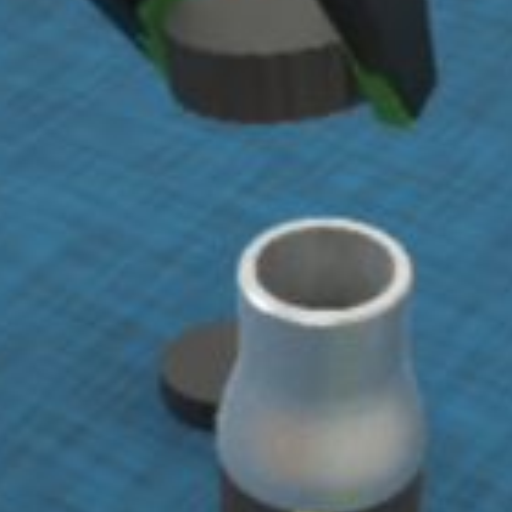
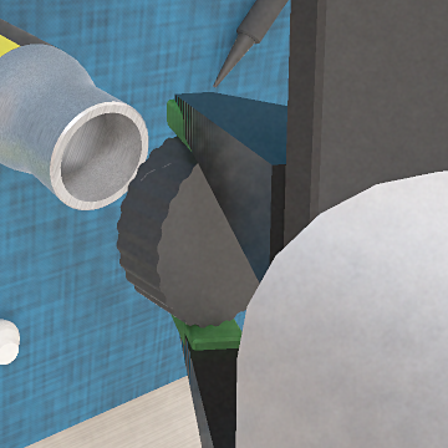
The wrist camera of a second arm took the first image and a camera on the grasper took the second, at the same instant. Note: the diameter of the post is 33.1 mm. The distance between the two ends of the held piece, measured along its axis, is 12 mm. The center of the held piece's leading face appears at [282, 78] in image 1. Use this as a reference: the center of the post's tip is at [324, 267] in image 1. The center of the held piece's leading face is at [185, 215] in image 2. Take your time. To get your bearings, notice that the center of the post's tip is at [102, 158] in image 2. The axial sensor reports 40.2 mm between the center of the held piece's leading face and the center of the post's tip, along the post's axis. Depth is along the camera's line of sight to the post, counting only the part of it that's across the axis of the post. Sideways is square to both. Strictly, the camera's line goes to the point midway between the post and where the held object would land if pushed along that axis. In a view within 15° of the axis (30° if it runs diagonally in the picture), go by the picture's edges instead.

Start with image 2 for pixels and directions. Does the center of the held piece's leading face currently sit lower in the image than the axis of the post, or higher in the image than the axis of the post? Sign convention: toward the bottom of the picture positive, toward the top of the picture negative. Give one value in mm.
-0.6
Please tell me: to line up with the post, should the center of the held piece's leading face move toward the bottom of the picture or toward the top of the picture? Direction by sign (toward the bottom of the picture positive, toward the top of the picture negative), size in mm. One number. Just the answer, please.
+0.6
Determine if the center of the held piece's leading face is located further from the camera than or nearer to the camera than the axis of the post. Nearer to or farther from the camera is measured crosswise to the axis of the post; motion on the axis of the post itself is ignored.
Nearer
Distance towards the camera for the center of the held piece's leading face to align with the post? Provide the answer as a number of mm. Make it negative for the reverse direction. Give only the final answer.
-8.2
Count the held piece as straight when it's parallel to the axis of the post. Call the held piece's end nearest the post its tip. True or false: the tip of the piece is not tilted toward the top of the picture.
True
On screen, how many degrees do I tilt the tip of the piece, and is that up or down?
9°, up
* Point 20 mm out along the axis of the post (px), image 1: [327, 175]
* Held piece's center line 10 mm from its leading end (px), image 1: [277, 19]
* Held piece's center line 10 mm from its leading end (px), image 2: [222, 232]
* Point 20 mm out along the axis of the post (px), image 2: [147, 190]
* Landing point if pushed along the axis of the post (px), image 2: [85, 143]
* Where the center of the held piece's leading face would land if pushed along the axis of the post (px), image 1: [282, 272]
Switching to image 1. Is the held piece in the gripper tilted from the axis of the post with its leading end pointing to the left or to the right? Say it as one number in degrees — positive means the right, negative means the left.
+5
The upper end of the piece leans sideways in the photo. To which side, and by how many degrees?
Left, 5°
